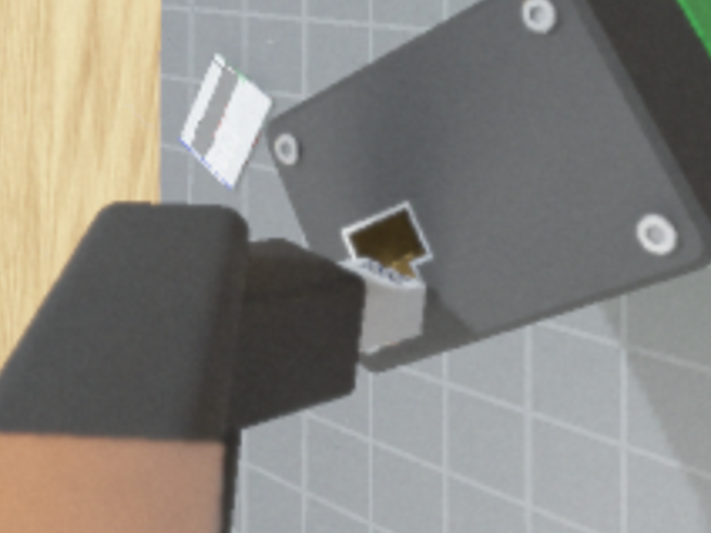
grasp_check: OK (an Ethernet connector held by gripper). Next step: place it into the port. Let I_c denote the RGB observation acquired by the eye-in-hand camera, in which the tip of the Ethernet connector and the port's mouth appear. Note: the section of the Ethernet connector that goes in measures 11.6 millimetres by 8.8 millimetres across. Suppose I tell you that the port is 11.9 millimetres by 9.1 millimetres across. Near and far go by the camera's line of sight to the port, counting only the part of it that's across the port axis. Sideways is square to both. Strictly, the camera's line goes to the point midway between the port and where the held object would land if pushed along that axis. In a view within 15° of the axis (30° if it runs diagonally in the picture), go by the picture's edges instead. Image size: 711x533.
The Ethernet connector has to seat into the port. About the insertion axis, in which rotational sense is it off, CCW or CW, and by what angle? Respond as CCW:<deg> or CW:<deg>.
CW:33.3
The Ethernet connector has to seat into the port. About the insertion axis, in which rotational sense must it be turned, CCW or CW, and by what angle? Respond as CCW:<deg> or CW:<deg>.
CCW:33.3
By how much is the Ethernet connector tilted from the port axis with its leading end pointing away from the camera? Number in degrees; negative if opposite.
-3.8
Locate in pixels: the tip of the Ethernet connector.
[392, 294]
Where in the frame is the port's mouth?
[385, 243]
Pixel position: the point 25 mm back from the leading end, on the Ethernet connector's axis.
[256, 324]
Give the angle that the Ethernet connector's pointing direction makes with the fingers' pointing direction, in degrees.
48.4°
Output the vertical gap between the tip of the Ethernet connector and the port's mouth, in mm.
1.6 mm
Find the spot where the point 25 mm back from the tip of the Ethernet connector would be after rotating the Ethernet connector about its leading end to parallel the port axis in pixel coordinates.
[281, 365]
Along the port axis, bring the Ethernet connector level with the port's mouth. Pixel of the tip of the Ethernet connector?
[398, 290]
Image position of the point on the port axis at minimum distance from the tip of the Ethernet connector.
[379, 247]
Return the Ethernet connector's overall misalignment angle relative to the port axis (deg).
12.9°
